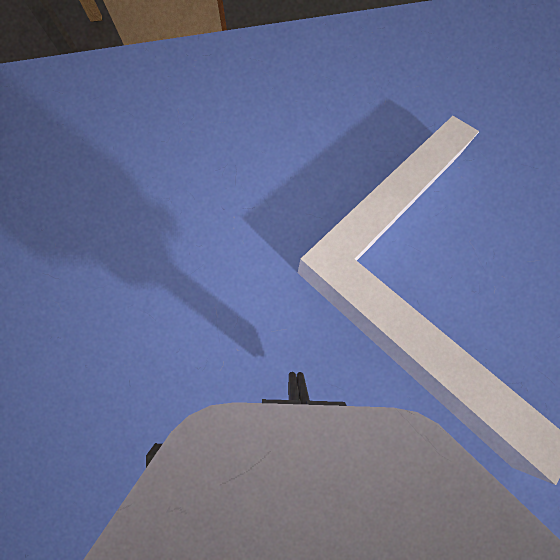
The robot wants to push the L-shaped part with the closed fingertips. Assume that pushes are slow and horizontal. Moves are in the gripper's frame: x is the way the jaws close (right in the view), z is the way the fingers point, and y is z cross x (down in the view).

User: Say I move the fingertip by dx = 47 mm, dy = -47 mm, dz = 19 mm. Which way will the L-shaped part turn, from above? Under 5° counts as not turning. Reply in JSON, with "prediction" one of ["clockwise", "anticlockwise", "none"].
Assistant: {"prediction": "none"}

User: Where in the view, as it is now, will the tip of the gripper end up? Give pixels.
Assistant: [377, 291]

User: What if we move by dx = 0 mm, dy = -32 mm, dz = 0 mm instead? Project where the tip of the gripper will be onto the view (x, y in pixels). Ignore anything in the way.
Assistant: [298, 321]
